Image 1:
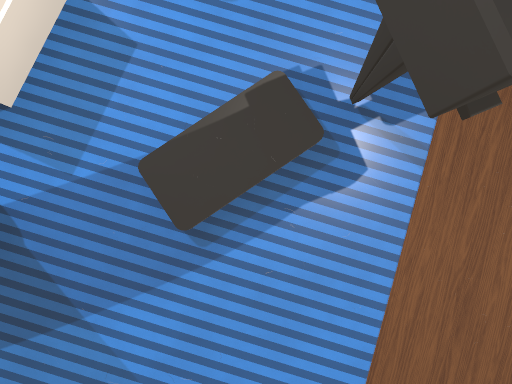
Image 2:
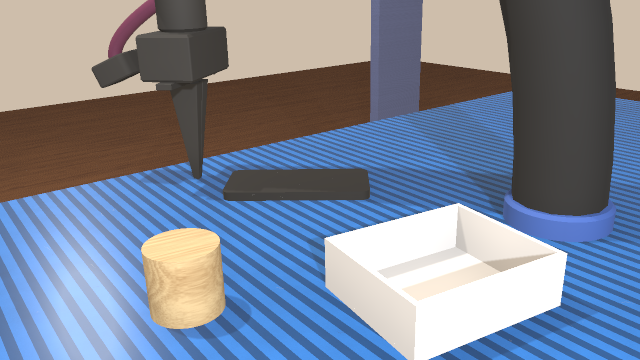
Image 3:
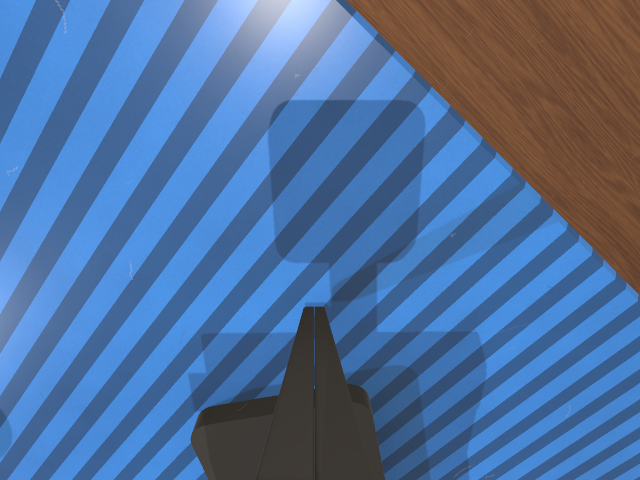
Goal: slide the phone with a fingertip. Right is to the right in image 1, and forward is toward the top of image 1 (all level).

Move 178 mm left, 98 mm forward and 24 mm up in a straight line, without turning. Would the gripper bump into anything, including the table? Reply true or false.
false
